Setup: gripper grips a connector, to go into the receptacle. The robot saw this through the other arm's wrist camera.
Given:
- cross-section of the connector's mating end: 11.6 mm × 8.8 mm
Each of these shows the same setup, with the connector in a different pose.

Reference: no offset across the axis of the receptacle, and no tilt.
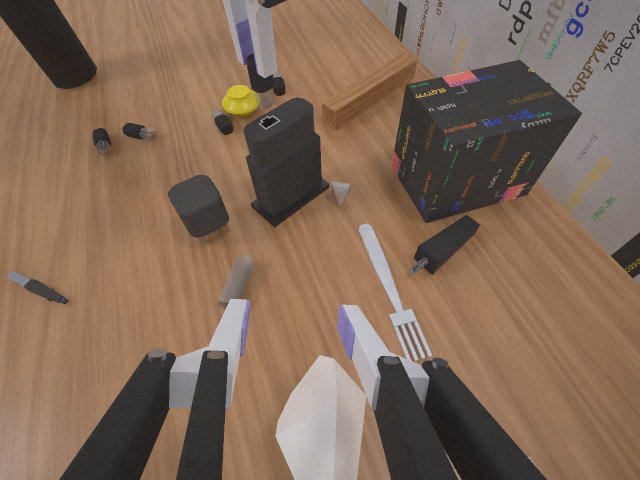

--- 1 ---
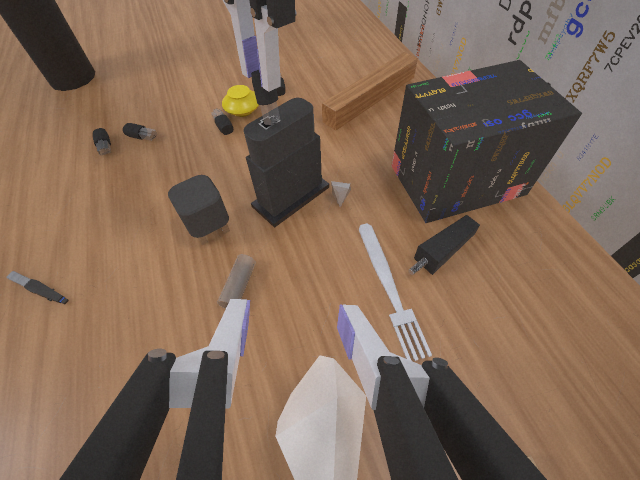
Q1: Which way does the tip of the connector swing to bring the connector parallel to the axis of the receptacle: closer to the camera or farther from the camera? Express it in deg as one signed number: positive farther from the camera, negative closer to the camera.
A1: 20
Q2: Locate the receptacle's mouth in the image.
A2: (269, 122)
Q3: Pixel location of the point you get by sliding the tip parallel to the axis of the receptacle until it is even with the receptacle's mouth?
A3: (273, 124)
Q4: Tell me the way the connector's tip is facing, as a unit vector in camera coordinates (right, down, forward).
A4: [0.15, 0.79, 0.59]

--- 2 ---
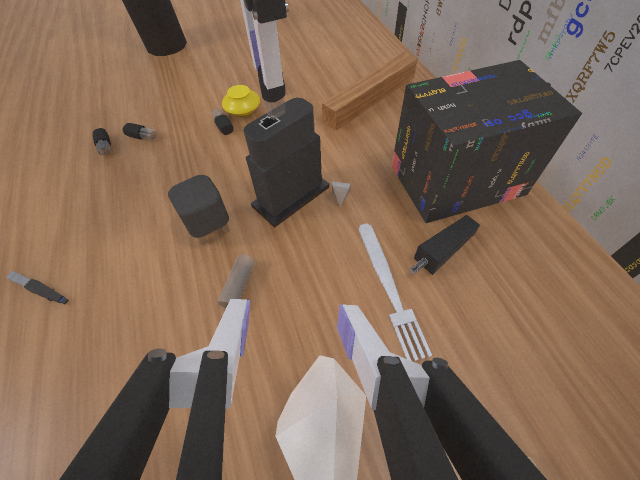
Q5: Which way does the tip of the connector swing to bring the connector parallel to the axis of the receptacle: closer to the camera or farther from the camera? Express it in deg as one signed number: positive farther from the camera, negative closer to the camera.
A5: 1
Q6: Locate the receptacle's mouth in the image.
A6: (269, 122)
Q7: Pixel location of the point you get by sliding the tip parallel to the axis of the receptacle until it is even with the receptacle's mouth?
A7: (279, 128)
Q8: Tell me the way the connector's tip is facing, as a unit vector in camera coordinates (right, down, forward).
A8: [0.04, 0.56, 0.82]
